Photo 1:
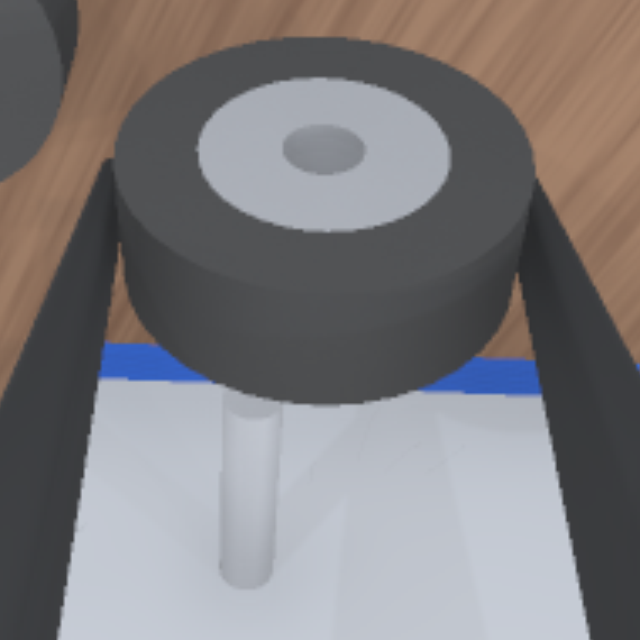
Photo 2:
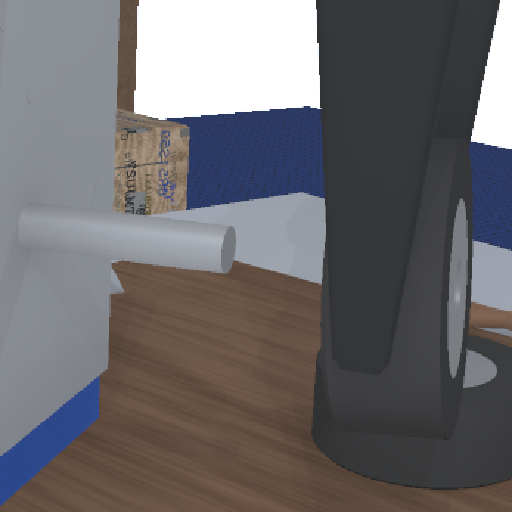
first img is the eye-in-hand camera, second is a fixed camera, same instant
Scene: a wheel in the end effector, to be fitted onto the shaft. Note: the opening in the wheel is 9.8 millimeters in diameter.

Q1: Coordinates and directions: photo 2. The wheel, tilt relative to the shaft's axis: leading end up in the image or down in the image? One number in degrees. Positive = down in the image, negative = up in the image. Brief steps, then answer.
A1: Leading end at (350, 281)
10 mm back along its center line: (409, 285)
If it were straight, that would be at (409, 289)
The difference has a component of 4.0 px up in the image
At about 6.04 px/mm, that's 4.0 / 6.04 = 0.7 mm
Its back end leans asin(0.7 / 10) = 4° that way, so its leading end points down in the image
=> 4

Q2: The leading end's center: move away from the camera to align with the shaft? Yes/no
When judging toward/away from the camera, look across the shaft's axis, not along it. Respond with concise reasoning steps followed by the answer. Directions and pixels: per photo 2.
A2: Photo 2: leading end at (350, 281), shaft at (228, 249)
Photo 1: leading end at (318, 263), shaft at (253, 397)
Let g be the gap along the axis, d the offset away from photo 2's camera, and s the offset downward in photo 2
s ≈ 2.8 mm
In photo 2 it looks 20.9 mm out along the axis: 0.96 g + 0.28 d = 20.9
In photo 1 it looks 7.5 mm across the axis (right is positive): -0.96 d + 0.28 s = 7.5
Solving: g = 23.8 mm, d = -7.0 mm
=> Yes

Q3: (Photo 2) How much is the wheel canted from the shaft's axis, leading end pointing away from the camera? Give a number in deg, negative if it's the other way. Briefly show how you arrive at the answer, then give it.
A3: Leading end at (350, 281)
10 mm back along its center line: (409, 285)
If it were straight, that would be at (409, 289)
The difference has a component of 0.1 px away from the camera
At about 0.87 px/mm, that's 0.1 / 0.87 = 0.1 mm
Its back end leans asin(0.1 / 10) = 1° that way, so its leading end points towards the camera
=> -1

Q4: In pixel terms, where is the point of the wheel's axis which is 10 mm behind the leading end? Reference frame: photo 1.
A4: (321, 202)

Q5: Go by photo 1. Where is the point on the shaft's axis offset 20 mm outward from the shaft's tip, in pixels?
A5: (257, 287)

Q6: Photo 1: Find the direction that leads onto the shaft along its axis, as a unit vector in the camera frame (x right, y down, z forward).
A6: [-0.04, 0.77, 0.63]

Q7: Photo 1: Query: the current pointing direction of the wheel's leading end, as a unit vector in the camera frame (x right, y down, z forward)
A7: [-0.01, 0.73, 0.68]

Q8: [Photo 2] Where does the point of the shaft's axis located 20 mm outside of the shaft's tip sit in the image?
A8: (338, 263)

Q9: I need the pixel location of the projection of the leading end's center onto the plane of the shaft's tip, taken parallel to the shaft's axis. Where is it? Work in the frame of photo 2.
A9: (215, 264)

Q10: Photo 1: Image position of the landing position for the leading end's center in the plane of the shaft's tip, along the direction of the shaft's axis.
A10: (307, 395)
